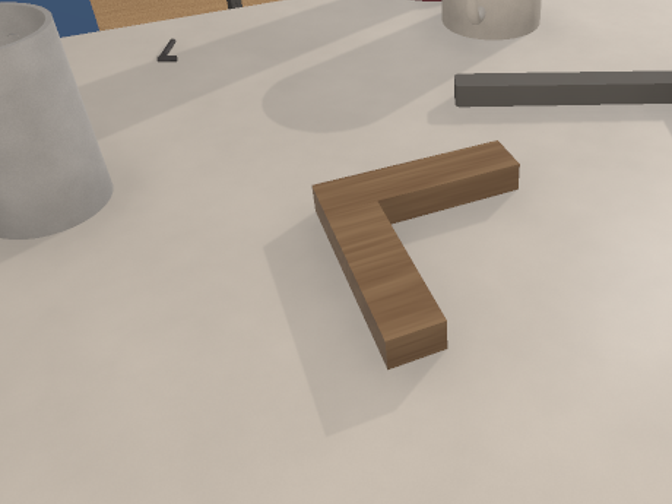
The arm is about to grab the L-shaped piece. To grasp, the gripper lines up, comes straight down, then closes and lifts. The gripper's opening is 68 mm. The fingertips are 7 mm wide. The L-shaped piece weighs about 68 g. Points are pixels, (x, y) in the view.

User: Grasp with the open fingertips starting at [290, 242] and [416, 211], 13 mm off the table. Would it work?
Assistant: Yes.
